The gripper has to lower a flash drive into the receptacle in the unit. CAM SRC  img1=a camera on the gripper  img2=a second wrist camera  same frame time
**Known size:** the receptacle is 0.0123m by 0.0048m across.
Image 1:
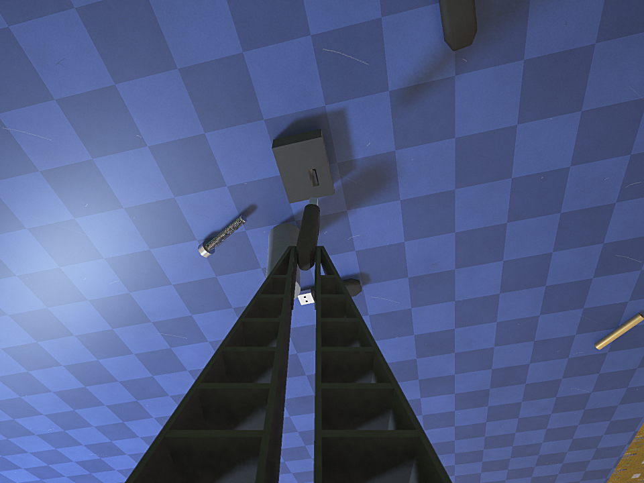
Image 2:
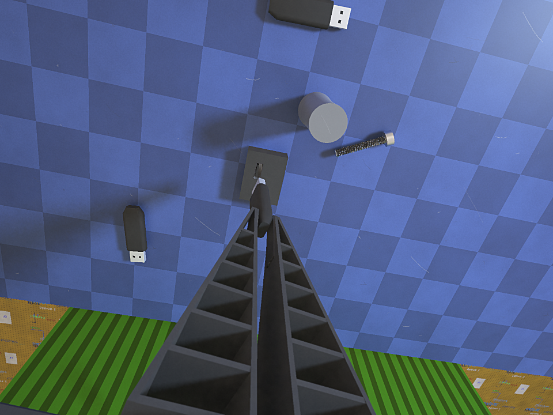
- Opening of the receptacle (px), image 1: (313, 178)
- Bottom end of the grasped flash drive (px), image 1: (314, 206)
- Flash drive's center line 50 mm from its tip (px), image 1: (304, 258)
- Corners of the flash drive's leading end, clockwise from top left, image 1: (309, 197), (318, 197), (318, 216), (310, 215)
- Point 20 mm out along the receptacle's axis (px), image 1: (314, 194)
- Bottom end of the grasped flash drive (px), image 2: (258, 186)
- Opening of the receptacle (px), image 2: (258, 171)
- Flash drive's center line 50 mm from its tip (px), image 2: (261, 227)
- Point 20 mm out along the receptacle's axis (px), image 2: (257, 180)
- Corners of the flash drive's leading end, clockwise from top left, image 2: (258, 177), (265, 179), (257, 194), (251, 192)
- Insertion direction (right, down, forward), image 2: [-0.02, -0.42, 0.91]
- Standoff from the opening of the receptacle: 33.1 mm
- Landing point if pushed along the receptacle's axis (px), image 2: (259, 170)
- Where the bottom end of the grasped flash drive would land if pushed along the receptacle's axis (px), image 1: (313, 178)
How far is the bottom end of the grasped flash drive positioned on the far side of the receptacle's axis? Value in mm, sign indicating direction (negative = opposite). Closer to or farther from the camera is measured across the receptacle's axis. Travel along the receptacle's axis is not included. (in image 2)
-0.4
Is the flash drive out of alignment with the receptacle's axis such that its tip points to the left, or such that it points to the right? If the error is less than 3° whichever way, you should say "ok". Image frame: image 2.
Left
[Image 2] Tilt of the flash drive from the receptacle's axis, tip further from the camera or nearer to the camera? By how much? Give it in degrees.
Nearer, 6°
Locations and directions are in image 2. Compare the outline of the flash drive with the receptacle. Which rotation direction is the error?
Clockwise
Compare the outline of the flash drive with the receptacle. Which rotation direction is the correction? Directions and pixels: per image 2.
Counterclockwise
